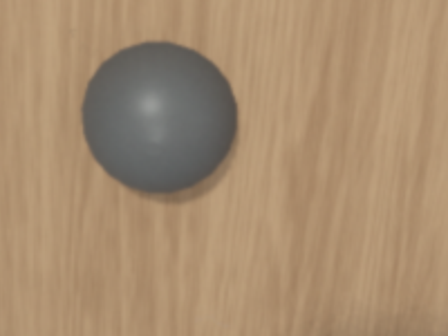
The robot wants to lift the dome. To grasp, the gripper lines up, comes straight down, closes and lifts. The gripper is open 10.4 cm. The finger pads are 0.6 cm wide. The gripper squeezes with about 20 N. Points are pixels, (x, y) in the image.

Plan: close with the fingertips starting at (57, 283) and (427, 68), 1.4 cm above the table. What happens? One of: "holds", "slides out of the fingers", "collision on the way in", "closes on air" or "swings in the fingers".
closes on air
